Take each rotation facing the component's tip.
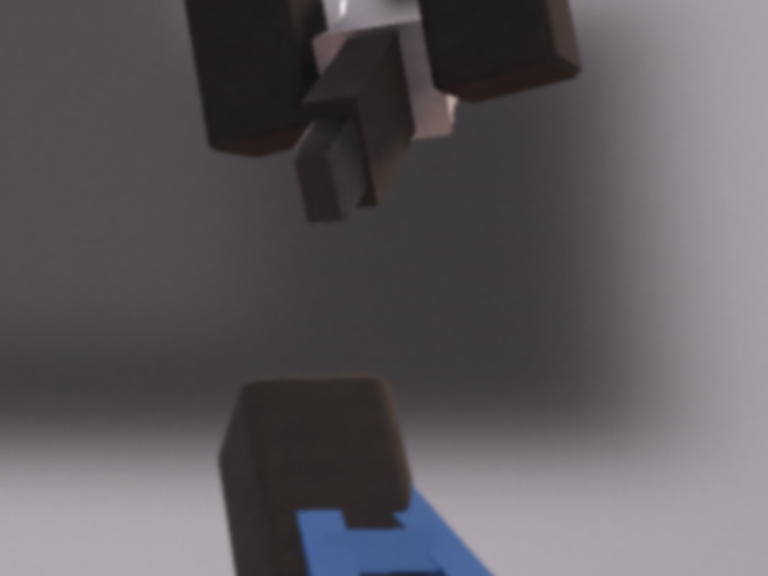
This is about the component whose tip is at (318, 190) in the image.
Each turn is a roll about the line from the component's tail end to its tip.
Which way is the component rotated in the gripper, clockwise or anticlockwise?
clockwise
